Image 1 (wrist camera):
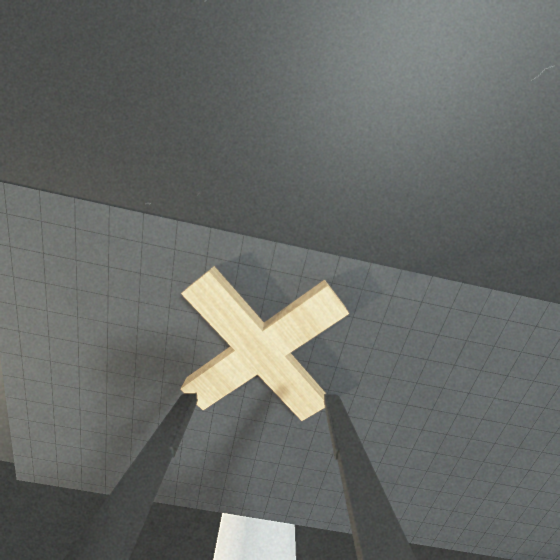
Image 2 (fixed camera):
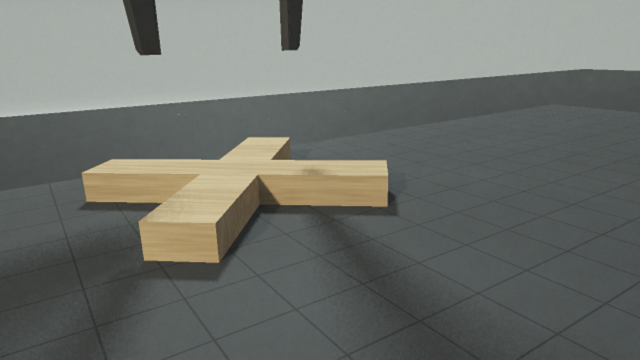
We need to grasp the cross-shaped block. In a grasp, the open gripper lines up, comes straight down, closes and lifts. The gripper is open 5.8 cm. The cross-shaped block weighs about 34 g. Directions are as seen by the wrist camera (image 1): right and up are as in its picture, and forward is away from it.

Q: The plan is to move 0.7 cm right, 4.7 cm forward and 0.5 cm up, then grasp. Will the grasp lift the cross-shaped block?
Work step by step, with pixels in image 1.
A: Open fingertips: (231, 356) and (321, 357)
Their height above the table: 0.9 cm
Way in: a finger hits the cross-shaped block at (229, 361).
Answer: No

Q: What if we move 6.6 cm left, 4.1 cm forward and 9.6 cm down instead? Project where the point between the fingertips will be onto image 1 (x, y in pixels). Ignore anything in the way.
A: (158, 521)

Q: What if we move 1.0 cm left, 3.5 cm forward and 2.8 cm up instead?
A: (247, 323)

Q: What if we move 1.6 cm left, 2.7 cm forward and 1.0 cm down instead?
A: (236, 392)

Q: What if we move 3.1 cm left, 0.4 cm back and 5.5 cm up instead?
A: (189, 278)

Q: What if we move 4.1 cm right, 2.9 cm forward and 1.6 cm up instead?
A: (336, 346)

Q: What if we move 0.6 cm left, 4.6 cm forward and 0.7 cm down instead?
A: (257, 374)

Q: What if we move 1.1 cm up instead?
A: (260, 374)
